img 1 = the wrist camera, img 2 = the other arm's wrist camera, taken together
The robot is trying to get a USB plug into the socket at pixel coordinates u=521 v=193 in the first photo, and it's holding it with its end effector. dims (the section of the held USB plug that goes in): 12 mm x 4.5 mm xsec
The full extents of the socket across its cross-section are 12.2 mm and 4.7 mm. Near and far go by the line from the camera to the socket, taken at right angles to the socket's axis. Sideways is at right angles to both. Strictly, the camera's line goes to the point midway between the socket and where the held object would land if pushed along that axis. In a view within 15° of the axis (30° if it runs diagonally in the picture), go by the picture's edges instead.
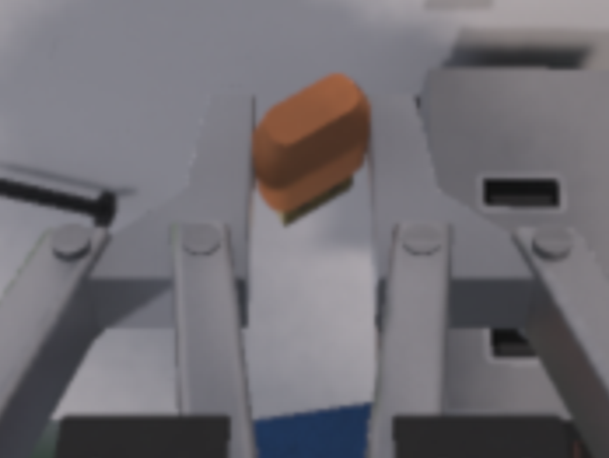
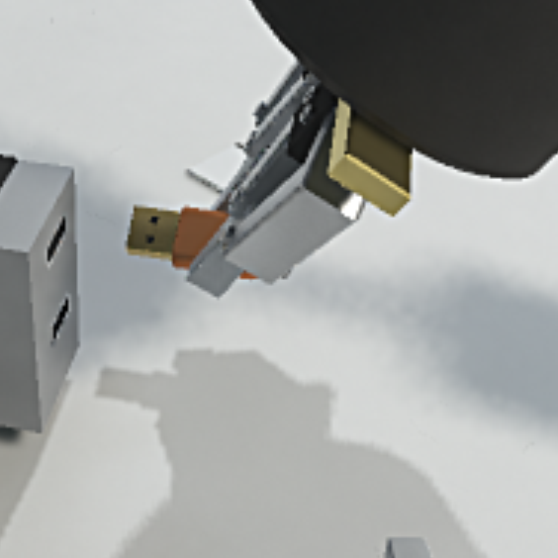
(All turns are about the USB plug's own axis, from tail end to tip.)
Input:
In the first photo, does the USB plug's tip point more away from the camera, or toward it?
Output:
away
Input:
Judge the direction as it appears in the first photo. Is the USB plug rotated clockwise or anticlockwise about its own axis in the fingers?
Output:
anticlockwise
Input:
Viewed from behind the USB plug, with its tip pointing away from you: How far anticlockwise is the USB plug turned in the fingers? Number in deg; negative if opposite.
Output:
+31
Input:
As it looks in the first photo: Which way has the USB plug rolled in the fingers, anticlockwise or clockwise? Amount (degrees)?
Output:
anticlockwise, 31°
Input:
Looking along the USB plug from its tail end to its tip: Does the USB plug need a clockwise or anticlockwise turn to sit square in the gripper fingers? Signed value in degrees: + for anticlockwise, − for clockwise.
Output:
-31
